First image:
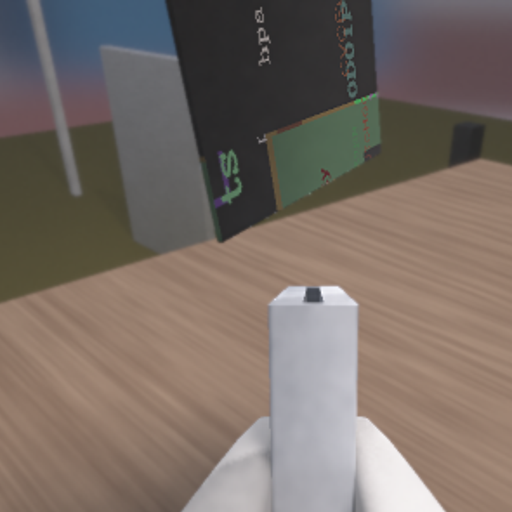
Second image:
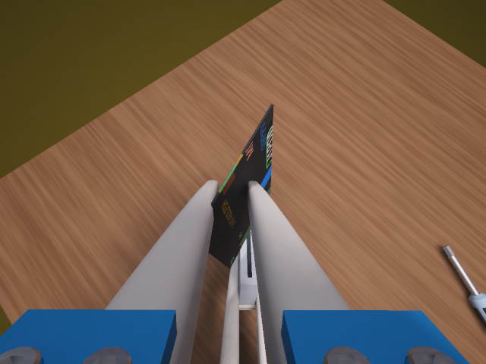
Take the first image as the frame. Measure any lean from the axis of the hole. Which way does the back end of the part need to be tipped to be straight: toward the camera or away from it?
The back end needs to be tipped away from the camera.
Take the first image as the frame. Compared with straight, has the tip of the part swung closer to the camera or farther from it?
farther
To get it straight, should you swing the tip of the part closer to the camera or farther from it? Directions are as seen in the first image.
closer
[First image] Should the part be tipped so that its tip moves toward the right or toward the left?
Its tip should move toward the left.
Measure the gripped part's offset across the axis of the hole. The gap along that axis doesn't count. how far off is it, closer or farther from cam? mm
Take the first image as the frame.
closer, 4 mm
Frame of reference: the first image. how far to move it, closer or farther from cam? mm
farther, 4 mm
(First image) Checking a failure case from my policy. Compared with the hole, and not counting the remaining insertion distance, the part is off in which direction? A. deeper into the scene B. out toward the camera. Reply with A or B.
B
